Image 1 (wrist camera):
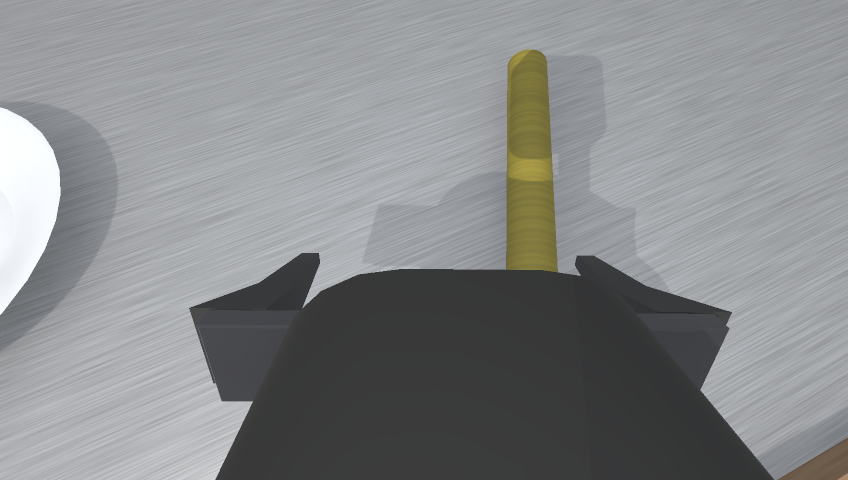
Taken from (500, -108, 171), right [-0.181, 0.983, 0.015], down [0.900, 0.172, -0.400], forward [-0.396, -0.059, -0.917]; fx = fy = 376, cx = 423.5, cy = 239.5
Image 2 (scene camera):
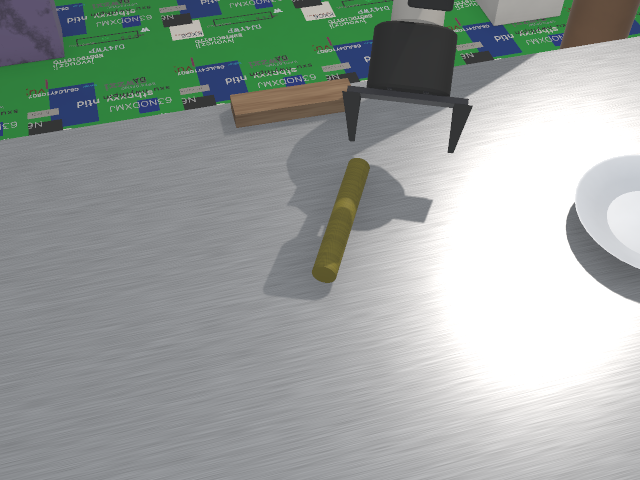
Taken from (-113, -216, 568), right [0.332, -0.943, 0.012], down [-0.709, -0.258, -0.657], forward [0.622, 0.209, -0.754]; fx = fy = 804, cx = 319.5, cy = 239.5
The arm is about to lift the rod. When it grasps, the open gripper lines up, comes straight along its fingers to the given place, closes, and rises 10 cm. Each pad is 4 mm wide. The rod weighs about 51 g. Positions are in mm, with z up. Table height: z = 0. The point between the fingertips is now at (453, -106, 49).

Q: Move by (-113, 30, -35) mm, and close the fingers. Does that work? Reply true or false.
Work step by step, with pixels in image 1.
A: Open fingertips: (448, 99) and (610, 101)
Their height above the table: 15 mm
Way in: clear.
The fingers overlap it by 14 mm from their tips.
Width at the pads: 21 mm
Once gripped, the pads press on it about 15° from head-on.
Weight: about 51 g
Center of mass: (529, 167)
The pads can hold that.
Answer: true

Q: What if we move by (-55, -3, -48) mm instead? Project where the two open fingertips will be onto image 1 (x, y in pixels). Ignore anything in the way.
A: (367, 191) and (537, 193)

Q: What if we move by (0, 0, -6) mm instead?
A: (323, 263) and (569, 265)

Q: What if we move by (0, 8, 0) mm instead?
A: (340, 261) and (597, 263)

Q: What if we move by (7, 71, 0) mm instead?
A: (524, 314) and (793, 317)

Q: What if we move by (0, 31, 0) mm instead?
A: (407, 273) and (666, 275)
